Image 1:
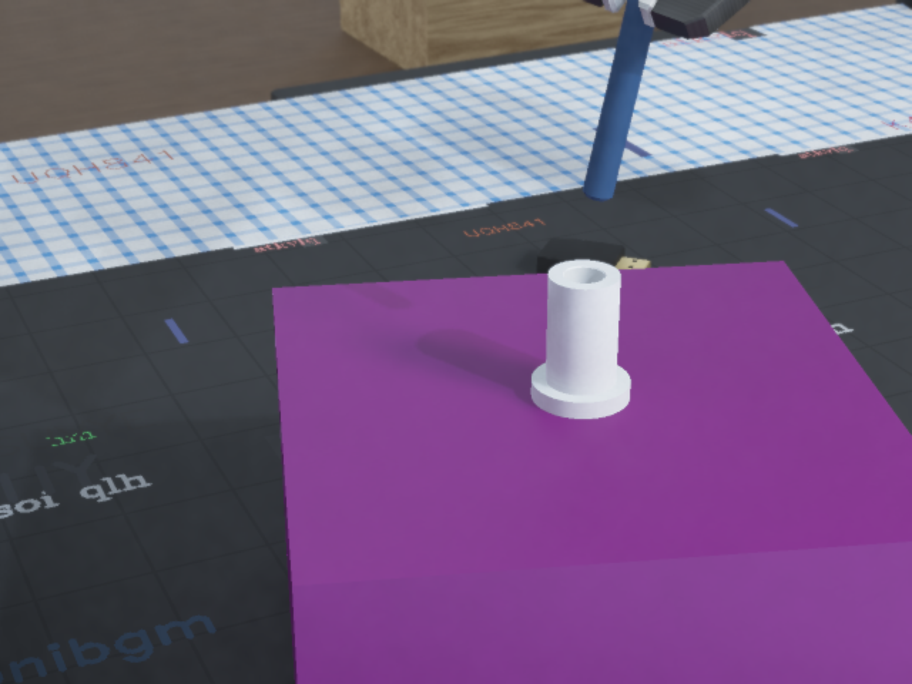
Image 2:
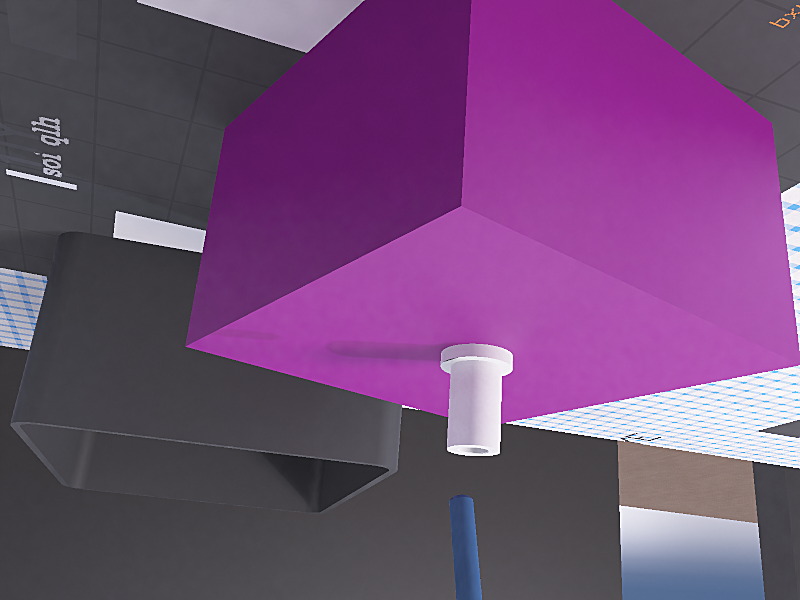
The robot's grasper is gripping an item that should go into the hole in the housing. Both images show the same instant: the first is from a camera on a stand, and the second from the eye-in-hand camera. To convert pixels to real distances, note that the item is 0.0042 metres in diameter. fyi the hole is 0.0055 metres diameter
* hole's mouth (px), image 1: (584, 274)
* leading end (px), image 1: (596, 197)
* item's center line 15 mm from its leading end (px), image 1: (621, 92)
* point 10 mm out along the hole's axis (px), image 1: (586, 205)
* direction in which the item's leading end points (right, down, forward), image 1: [-0.19, 0.89, 0.41]
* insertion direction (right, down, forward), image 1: [0.00, 0.90, 0.44]
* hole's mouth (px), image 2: (473, 450)
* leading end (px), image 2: (460, 497)
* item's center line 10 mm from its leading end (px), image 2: (465, 555)
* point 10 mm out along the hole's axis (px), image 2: (471, 505)
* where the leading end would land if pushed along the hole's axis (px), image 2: (462, 444)
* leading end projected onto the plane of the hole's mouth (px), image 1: (594, 260)
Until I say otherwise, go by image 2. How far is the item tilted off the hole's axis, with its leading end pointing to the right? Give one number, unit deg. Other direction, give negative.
-7
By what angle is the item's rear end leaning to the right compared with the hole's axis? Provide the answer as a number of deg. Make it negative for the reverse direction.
7
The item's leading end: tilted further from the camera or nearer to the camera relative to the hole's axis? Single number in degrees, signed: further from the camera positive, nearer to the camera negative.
9
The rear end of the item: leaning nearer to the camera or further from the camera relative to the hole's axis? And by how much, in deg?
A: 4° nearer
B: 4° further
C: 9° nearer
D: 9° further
C
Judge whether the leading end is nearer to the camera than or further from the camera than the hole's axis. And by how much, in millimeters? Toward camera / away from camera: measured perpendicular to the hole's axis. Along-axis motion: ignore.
4.8 mm nearer
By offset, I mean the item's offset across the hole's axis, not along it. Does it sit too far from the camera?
No.
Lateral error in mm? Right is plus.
-1.9 mm
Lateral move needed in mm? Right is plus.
1.9 mm
